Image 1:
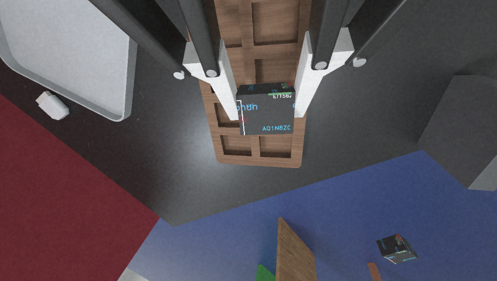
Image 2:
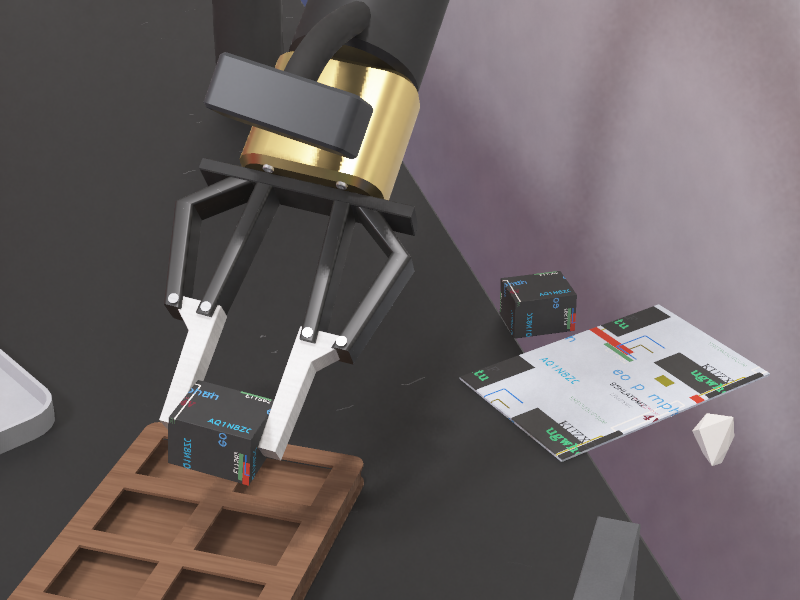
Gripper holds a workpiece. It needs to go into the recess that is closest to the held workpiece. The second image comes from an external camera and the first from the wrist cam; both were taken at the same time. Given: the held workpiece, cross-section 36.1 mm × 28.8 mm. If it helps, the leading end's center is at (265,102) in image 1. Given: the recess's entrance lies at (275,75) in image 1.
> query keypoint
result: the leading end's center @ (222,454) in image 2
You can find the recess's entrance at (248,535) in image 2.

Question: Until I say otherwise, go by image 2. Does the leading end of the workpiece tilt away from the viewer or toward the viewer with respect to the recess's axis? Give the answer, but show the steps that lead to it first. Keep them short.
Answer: If it were straight, the workpiece would be seen about 54° from end-on
It's seen about 51° from end-on
Its tail end leans 54 - 51 = 3° toward the viewer, so its leading end points away from the viewer
Answer: away
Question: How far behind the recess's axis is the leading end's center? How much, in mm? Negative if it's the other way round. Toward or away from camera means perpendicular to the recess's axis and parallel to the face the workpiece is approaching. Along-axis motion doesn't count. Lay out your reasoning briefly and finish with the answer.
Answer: Image 2: leading end at (222,454), recess at (248,535)
Image 1: leading end at (265,102), recess at (275,75)
Let g be the gap along the axis, d the offset away from image 2's camera, and s the offset to the right in image 2
s ≈ -8.1 mm
In image 2 it looks 34.5 mm out along the axis: 0.77 g + 0.64 d + 0.01 s = 34.5
In image 1 it looks 20.2 mm out along the axis: 0.21 g - 0.73 d - 0.65 s = 20.2
Solving: g = 50.0 mm, d = -6.1 mm
Answer: -6.1
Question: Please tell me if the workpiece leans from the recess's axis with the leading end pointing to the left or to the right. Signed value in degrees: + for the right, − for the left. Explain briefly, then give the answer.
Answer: Leading end at (222,454)
20 mm back along its center line: (223,416)
If it were straight, that would be at (218,415)
The difference has a component of 5.1 px to the right
At about 2.45 px/mm, that's 5.1 / 2.45 = 2.1 mm
Its tail end leans asin(2.1 / 20) = 6° that way, so its leading end points to the left
Answer: -6
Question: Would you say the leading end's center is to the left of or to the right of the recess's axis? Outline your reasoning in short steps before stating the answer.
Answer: Leading end at (222,454), recess at (248,535)
Gap along the axis ≈ 49.6 mm
Pushed straight in, it lands at (231,546)
Its miss has a component of 18.4 px to the left
Scale that way ≈ 2.29 px/mm
Offset = 18.4 / 2.29 = 8.0 mm
Answer: left
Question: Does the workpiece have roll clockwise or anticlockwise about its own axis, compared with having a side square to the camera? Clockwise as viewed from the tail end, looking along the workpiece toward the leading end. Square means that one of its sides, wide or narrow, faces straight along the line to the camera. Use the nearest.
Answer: clockwise
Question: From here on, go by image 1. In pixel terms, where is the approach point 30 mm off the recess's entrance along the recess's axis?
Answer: (273,83)
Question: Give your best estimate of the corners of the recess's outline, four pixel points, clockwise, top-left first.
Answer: (254,59), (296,56), (294,91), (256,92)
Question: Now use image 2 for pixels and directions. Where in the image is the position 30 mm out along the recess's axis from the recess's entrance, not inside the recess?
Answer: (243,481)
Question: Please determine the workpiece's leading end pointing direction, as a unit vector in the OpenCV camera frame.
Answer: [-0.10, 0.85, 0.52]
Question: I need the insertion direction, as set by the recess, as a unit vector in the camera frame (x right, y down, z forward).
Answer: [0.01, 0.87, 0.50]
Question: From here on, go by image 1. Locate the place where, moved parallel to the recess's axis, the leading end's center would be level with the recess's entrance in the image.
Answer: (270,85)
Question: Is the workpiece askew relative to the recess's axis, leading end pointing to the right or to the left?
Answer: left
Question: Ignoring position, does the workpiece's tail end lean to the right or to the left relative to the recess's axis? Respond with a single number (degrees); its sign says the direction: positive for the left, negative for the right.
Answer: -7
